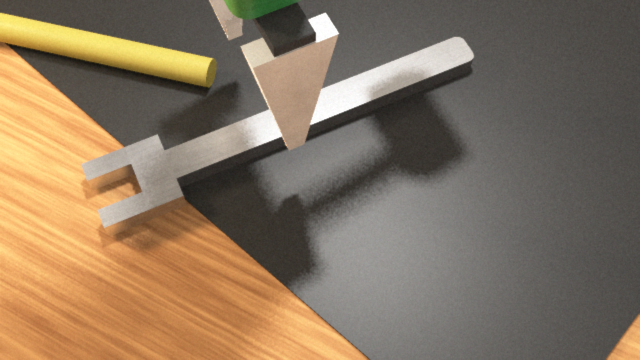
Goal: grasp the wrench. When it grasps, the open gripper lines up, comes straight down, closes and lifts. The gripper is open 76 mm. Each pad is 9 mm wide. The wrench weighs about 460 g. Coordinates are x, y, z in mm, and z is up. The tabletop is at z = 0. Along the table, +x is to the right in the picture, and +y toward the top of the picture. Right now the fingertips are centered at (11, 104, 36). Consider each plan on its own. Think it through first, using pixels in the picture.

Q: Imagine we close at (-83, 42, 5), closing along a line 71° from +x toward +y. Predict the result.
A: Open fingertips: (55, 281) and (119, 159)
Their height above the table: 5 mm
Way in: a finger hits the wrench at (112, 152).
Answer: A finger hits the wrench on the way in.

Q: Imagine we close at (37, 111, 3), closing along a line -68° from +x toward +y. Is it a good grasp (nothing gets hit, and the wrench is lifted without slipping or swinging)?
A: Open fingertips: (288, 62) and (337, 163)
Their height above the table: 3 mm
Way in: clear.
The fingers overlap it by 9 mm from their tips.
Width at the pads: 19 mm
Once gripped, the pads press on it head-on.
Weight: about 460 g
Center of mass: (272, 129), 26 mm horizontally from the middle of where it's gripped
The pads can hold that.
Answer: Yes.

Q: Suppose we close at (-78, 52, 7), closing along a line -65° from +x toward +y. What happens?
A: Open fingertips: (79, 146) and (121, 259)
Their height above the table: 7 mm
Way in: clear.
The fingers overlap it by 5 mm from their tips.
Width at the pads: 42 mm
Once gripped, the pads press on it head-on.
Weight: about 460 g
Center of mass: (272, 129), 103 mm horizontally from the middle of where it's gripped
That's more twist than the pads can resist.
Answer: It swings in the fingers, since they grip too far from its center of mass.

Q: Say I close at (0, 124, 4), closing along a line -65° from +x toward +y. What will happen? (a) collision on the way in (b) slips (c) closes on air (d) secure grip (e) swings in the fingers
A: Open fingertips: (225, 45) and (274, 141)
Their height above the table: 4 mm
Way in: a finger hits the wrench at (267, 137).
Answer: a

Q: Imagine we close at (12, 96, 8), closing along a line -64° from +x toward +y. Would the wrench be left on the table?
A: Open fingertips: (242, 79) and (297, 181)
Their height above the table: 8 mm
Way in: clear.
The fingers overlap it by 3 mm from their tips.
Width at the pads: 18 mm
Once gripped, the pads press on it head-on.
Weight: about 460 g
Center of mass: (272, 129), 3 mm horizontally from the middle of where it's gripped
The pads can hold that.
Answer: No.
